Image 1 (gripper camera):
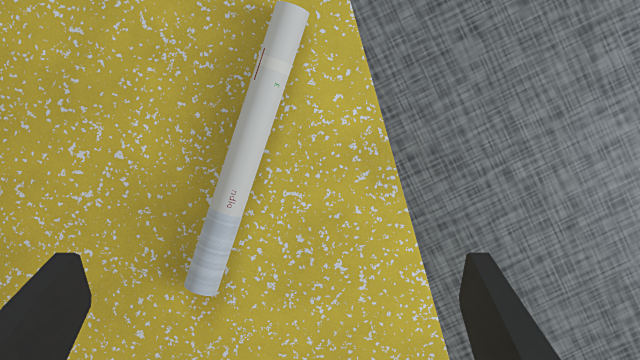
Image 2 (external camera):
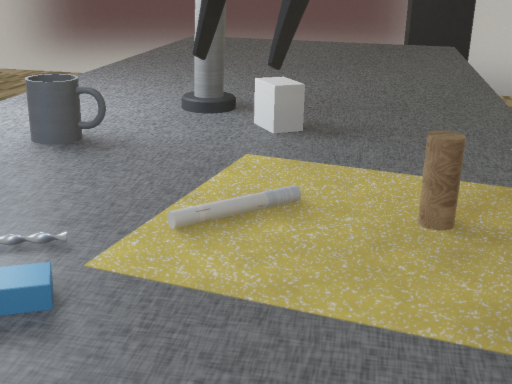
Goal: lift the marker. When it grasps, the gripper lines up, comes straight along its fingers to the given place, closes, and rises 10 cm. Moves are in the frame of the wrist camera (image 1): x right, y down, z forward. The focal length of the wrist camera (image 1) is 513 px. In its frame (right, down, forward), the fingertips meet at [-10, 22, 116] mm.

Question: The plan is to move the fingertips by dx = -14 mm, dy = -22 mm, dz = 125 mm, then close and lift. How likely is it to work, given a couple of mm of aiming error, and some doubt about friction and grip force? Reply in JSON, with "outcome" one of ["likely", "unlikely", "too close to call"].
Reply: {"outcome": "too close to call"}

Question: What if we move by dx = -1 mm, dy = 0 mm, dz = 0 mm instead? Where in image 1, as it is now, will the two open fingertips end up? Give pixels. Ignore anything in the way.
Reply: [80, 275] and [456, 275]

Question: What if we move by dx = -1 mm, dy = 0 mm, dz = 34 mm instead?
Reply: [134, 253] and [425, 253]

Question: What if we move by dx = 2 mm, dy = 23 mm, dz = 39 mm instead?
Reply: [152, 326] and [434, 326]

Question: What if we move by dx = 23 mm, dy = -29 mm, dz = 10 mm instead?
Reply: [198, 151] and [544, 151]
